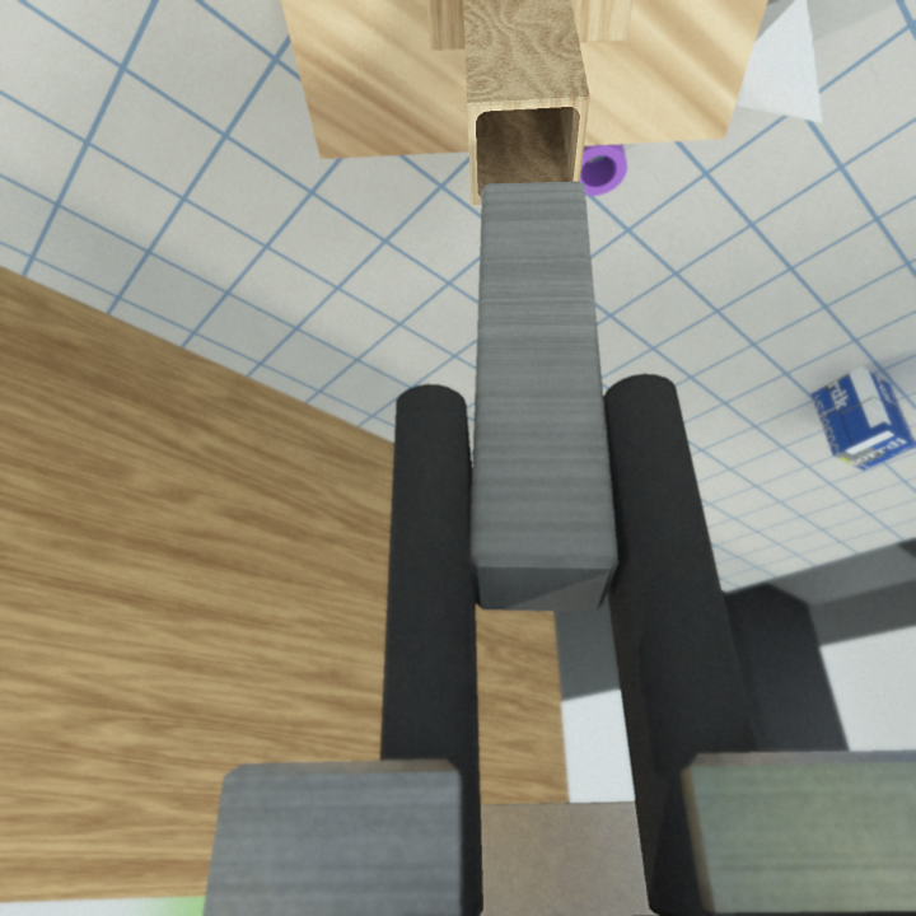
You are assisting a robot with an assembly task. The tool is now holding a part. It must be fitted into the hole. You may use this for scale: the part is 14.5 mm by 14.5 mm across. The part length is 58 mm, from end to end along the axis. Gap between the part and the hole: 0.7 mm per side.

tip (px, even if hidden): [531, 221]
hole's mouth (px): [526, 156]
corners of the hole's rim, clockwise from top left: [475, 111], [581, 106], [571, 196], [477, 200]
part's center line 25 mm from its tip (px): [534, 350]
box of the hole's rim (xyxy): [475, 106, 581, 200]
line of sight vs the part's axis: 39.5°
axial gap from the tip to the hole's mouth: 15.3 mm
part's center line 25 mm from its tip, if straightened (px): [544, 350]
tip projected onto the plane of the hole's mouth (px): [525, 157]
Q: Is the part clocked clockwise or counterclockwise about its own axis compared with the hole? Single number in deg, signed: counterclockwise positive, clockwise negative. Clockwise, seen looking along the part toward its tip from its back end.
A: +0.8
